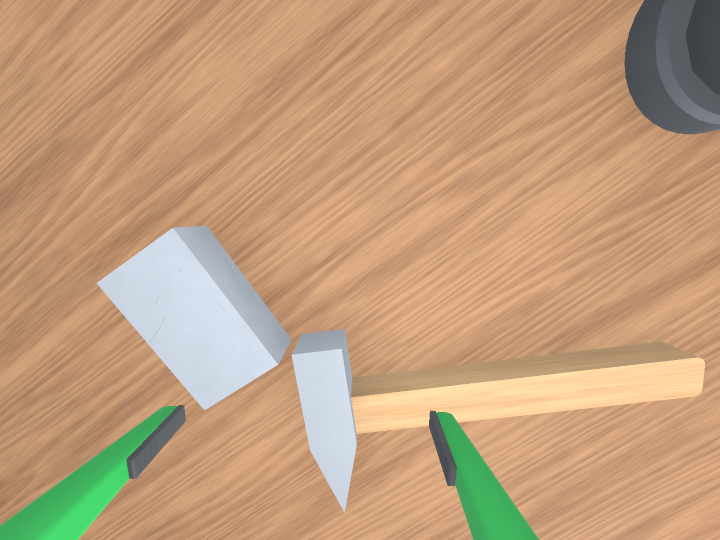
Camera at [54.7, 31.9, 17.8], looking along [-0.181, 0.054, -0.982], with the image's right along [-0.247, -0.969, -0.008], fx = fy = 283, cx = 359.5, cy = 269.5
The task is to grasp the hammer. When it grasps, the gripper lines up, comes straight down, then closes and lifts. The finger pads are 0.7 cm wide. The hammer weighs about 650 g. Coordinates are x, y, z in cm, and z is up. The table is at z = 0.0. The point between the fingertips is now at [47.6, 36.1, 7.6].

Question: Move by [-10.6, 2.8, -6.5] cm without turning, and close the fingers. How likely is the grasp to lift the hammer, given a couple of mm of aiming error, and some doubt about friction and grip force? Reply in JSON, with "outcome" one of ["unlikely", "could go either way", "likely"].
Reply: {"outcome": "unlikely"}

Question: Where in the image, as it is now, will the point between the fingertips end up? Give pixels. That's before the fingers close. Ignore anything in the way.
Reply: [328, 489]
